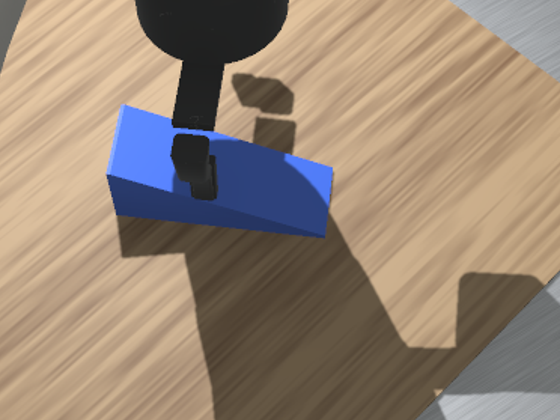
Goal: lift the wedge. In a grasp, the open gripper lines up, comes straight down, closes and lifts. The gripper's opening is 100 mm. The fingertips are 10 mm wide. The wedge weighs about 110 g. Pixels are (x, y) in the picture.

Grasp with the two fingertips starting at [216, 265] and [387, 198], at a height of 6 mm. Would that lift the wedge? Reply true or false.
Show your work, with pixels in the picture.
Way in: clear.
The fingers overlap it by 5 mm from their tips.
They meet a corner or a slope.
That's too steep for friction to hold.
Answer: false
